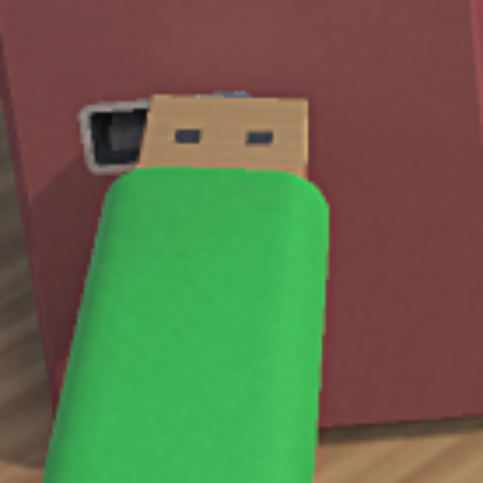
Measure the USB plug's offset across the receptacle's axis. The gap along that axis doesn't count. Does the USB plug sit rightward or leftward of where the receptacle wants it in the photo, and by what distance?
Rightward, 4.5 mm
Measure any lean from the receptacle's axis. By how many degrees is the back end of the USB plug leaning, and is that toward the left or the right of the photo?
3°, toward the left.
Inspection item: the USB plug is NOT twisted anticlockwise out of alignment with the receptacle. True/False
True
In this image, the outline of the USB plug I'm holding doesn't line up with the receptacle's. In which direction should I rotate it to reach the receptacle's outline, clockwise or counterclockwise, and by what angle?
Counterclockwise, 6°.
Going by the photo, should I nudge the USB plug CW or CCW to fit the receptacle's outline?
Nudge it 6° CCW.
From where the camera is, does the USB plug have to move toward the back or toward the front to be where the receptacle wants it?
back
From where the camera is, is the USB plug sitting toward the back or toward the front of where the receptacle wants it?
front
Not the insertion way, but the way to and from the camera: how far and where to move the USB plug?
2.3 mm farther from the camera
